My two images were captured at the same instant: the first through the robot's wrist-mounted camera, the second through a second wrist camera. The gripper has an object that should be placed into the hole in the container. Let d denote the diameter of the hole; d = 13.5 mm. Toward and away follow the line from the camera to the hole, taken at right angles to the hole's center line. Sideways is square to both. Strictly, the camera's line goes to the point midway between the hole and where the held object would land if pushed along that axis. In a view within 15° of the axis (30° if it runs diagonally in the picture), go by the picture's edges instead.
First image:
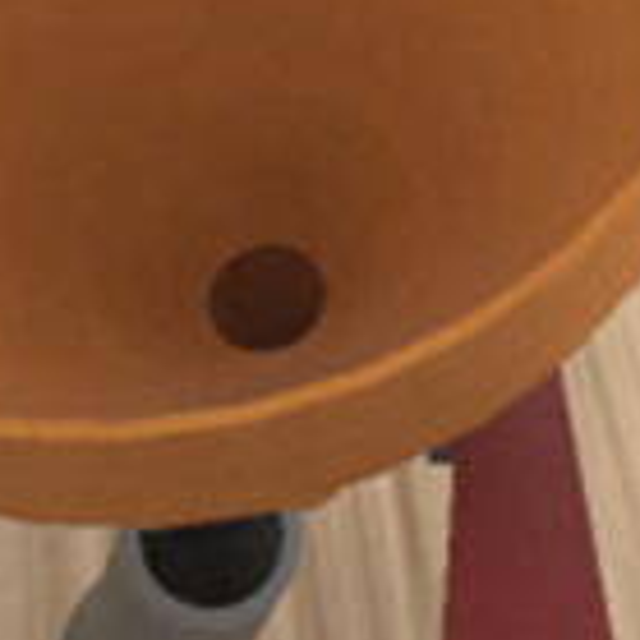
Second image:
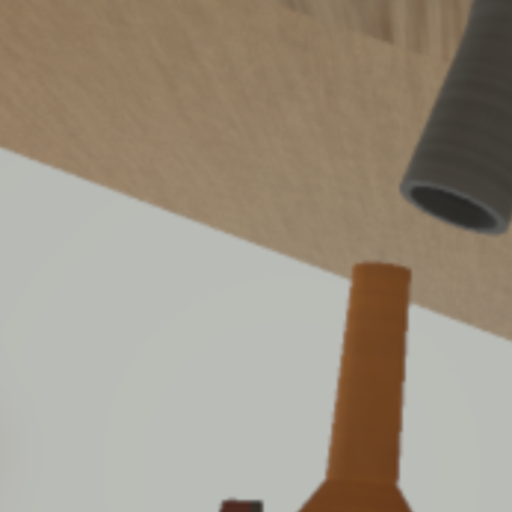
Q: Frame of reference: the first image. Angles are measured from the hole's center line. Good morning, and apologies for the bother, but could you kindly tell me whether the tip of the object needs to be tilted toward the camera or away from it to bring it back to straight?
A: Toward
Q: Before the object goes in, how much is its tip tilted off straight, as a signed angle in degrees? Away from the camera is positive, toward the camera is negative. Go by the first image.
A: +7°
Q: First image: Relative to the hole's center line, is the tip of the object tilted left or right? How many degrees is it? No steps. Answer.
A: right, 16°
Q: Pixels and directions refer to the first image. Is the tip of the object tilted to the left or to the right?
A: The tip is tilted to the right.
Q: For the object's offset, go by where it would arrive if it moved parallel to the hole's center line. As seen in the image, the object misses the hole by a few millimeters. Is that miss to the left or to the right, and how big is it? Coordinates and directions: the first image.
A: To the right, 4.6 mm
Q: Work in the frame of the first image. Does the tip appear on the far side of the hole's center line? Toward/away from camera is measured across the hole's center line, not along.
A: yes
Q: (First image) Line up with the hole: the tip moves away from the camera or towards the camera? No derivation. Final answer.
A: towards
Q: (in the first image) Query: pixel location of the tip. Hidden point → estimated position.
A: (304, 464)
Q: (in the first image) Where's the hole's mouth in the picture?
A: (212, 533)
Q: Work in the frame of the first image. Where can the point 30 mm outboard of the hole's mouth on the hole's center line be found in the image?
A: (278, 395)
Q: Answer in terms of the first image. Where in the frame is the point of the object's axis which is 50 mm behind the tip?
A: (237, 165)
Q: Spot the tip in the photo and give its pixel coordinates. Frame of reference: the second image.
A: (381, 268)
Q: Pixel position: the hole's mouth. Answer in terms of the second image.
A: (453, 208)
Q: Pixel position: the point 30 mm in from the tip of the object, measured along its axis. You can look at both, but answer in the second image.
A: (362, 474)
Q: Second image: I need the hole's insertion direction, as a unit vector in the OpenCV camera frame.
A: [0.39, -0.92, 0.03]
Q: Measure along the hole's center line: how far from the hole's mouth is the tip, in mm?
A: 11.5 mm
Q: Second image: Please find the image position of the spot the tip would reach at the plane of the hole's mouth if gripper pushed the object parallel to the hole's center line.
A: (412, 196)
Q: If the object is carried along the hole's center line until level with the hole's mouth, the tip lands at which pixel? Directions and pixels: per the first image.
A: (278, 513)
